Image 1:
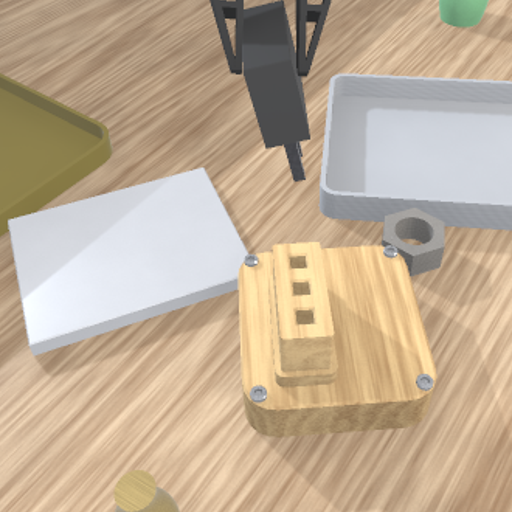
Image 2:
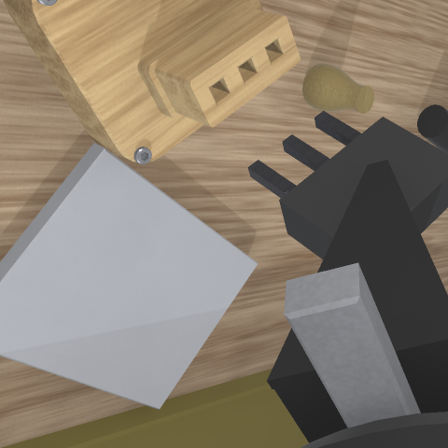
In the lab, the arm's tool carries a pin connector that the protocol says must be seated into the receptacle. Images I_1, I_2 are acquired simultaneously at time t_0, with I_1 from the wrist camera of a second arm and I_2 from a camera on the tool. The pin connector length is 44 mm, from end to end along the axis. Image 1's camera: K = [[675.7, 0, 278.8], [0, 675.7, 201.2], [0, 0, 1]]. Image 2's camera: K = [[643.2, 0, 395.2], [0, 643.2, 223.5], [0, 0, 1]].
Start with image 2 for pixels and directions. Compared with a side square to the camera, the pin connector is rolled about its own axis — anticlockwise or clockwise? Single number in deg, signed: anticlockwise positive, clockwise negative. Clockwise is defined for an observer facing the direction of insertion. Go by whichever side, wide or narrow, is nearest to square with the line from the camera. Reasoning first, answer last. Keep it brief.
Across its tip, its midline runs from (249, 172) to (324, 115)
Square to the camera, that would run from (260, 186) to (316, 99)
So it's rolled about 31° clockwise
=> -31

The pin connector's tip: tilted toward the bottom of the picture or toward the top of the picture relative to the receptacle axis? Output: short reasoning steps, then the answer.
Tip at (288, 142)
20 mm back along its center line: (342, 178)
If it were straight, that would be at (342, 163)
The difference has a component of 13.9 px toward the bottom of the picture
At about 3.97 px/mm, that's 13.9 / 3.97 = 3.5 mm
Its rear end leans asin(3.5 / 20) = 10° that way, so its tip points toward the top of the picture
=> Up

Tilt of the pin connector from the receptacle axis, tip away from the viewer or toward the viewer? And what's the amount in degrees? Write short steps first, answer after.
Tip at (288, 142)
20 mm back along its center line: (342, 178)
If it were straight, that would be at (342, 163)
The difference has a component of 6.2 px away from the viewer
At about 2.54 px/mm, that's 6.2 / 2.54 = 2.4 mm
Its rear end leans asin(2.4 / 20) = 7° that way, so its tip points toward the viewer
=> Toward, 7°

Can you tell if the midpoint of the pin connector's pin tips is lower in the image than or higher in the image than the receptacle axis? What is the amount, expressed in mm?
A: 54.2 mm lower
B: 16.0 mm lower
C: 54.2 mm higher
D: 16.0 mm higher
B

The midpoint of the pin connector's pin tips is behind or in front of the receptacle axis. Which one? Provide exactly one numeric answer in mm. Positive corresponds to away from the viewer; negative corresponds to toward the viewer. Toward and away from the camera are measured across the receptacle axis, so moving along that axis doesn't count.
-14.7

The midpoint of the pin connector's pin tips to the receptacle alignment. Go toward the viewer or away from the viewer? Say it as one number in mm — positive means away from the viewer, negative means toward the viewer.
+14.7
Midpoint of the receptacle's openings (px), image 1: (301, 287)
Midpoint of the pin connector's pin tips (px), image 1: (296, 154)
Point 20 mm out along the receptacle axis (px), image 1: (301, 246)
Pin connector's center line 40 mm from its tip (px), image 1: (267, 43)
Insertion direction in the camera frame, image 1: [0.01, 0.73, 0.68]
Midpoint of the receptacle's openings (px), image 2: (249, 70)
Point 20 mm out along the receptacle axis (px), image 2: (292, 84)
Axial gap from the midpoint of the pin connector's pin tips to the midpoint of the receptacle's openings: 40.2 mm
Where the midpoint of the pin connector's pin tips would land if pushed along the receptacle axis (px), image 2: (197, 107)
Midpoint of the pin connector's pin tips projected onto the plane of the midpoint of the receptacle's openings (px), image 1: (296, 241)

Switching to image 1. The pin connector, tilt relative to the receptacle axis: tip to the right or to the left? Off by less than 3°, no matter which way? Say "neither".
Right
